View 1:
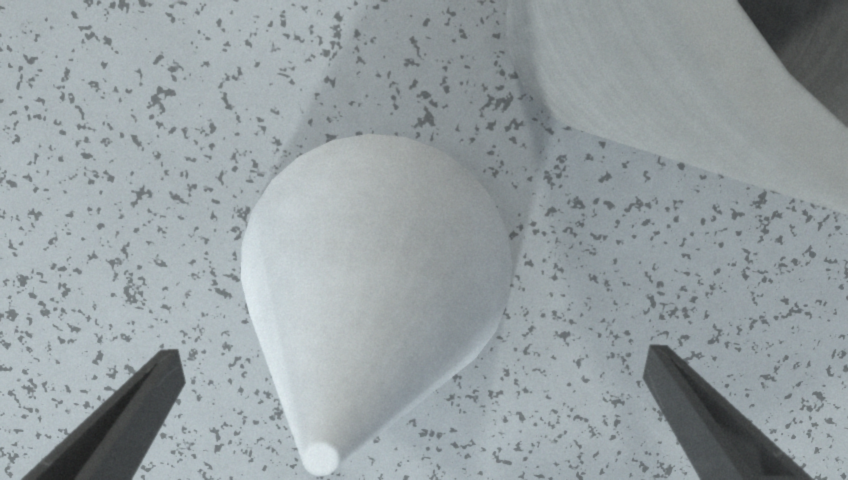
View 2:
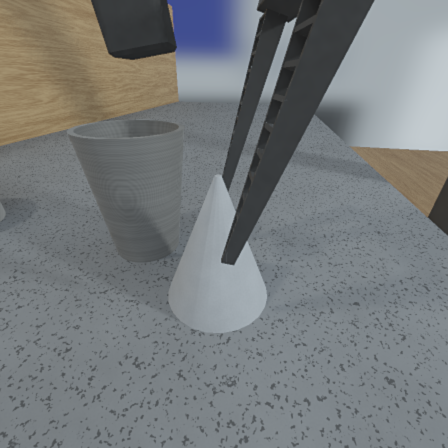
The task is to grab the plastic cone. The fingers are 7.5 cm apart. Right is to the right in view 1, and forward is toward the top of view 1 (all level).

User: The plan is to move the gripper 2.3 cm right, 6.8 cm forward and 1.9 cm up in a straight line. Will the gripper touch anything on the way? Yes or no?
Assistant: Yes
